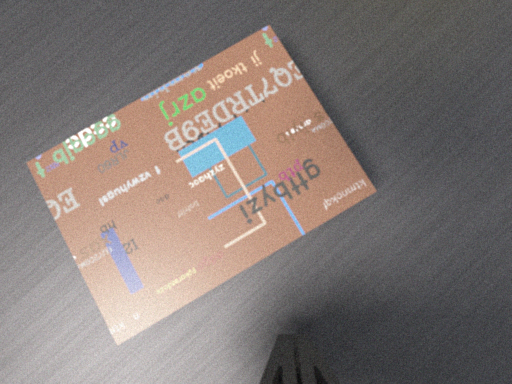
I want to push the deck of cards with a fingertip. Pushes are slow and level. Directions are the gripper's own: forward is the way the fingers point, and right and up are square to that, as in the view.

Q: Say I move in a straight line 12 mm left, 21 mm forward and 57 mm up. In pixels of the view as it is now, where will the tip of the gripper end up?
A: (257, 170)

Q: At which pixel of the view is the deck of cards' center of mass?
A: (202, 181)

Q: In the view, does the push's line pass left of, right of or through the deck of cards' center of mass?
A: Right of it

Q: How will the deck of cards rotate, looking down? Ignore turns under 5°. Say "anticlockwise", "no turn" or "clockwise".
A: anticlockwise
